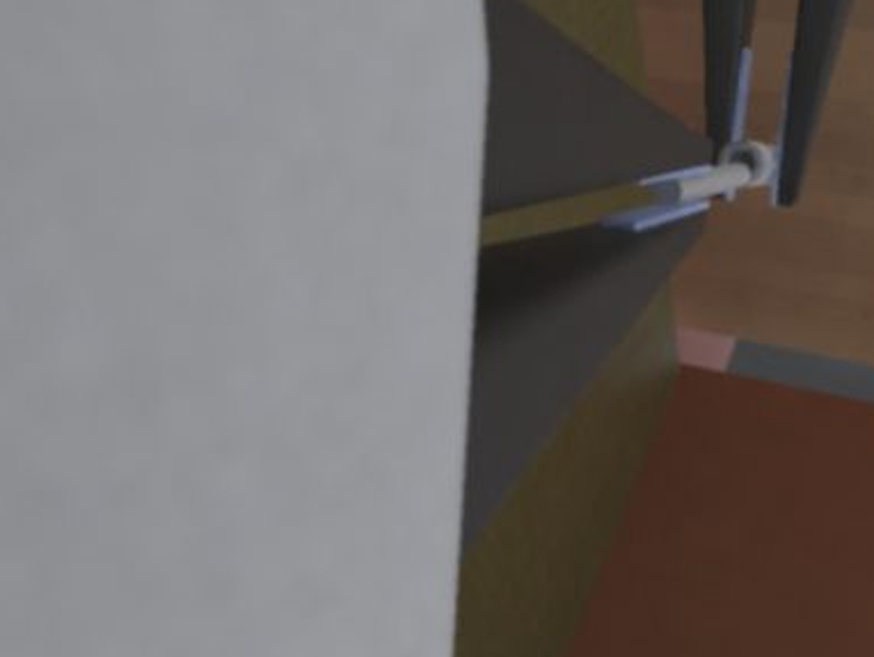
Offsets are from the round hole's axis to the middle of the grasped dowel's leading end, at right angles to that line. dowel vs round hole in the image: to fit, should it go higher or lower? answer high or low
high
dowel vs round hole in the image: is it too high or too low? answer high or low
low
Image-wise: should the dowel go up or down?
Up
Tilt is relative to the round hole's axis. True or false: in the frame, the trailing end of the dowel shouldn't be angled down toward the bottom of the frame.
True
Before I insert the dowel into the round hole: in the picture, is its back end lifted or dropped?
Dropped
